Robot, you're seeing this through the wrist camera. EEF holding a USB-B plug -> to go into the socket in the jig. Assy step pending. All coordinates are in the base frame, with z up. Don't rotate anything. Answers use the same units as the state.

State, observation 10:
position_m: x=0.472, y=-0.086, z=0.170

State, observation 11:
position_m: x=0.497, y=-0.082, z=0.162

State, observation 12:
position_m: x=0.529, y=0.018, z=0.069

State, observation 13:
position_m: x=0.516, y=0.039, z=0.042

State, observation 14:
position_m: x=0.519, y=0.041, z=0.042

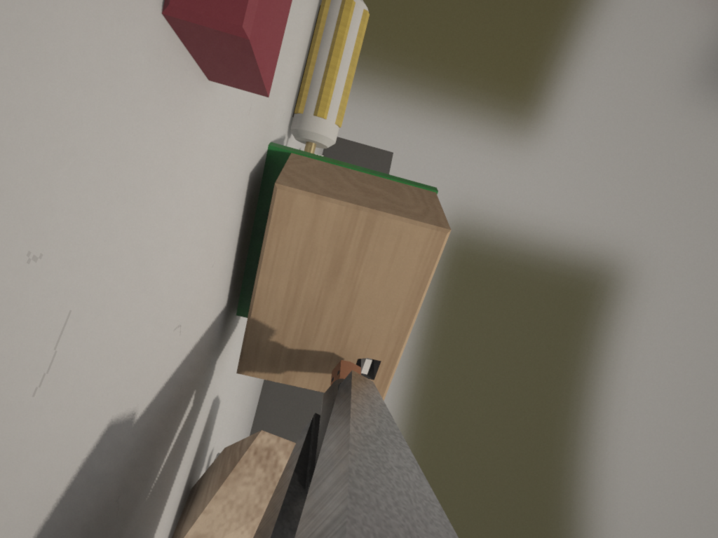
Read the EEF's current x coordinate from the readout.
0.519
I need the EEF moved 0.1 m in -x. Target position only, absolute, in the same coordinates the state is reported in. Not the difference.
x=0.419, y=0.041, z=0.042
